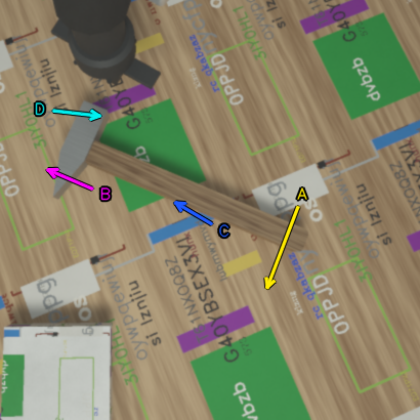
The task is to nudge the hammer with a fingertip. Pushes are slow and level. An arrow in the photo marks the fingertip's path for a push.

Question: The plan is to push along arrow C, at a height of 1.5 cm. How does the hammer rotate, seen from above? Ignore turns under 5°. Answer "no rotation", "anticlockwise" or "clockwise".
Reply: no rotation
